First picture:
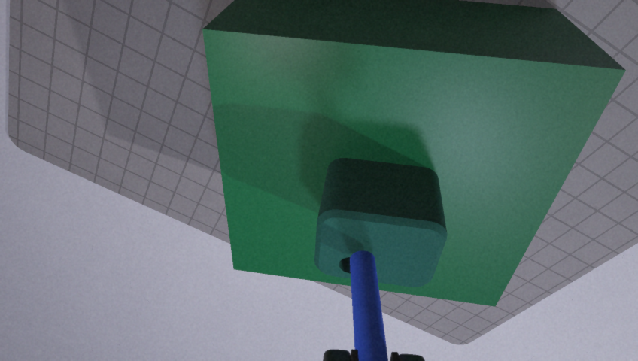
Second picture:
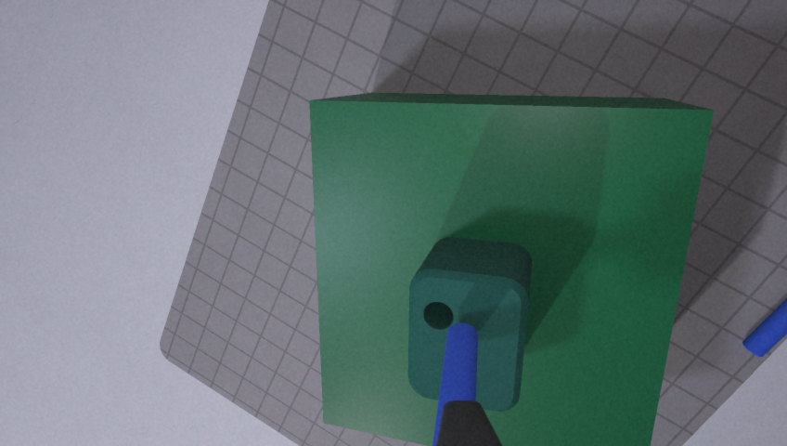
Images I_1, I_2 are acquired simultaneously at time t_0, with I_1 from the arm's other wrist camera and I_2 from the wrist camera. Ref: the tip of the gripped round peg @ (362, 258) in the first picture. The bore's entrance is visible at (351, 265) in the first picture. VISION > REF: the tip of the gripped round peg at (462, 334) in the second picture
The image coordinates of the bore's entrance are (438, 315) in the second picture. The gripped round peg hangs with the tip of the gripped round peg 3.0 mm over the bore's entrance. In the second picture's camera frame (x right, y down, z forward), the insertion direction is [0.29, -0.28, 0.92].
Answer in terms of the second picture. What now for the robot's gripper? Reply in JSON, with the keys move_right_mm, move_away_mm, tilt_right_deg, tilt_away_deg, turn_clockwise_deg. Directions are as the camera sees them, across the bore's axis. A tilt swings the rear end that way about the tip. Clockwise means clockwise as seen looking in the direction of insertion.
{"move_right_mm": -8.9, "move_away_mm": -1.0, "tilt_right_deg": -8, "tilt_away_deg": -4, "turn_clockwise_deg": 0}
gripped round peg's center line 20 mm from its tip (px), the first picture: (366, 301)
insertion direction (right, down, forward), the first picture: [0.13, -0.62, 0.78]
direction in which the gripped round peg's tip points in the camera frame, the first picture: [0.03, -0.53, 0.85]
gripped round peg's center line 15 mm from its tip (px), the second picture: (459, 366)
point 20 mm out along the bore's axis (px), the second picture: (423, 348)
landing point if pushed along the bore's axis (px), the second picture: (464, 329)
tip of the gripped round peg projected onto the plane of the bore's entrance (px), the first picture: (362, 252)
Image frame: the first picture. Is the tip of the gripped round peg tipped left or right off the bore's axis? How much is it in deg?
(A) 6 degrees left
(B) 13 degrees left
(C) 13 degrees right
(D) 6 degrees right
A
